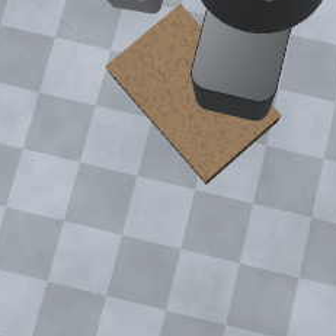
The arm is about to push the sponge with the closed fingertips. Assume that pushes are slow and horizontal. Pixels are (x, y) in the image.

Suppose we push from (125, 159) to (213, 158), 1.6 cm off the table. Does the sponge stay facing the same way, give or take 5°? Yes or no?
No
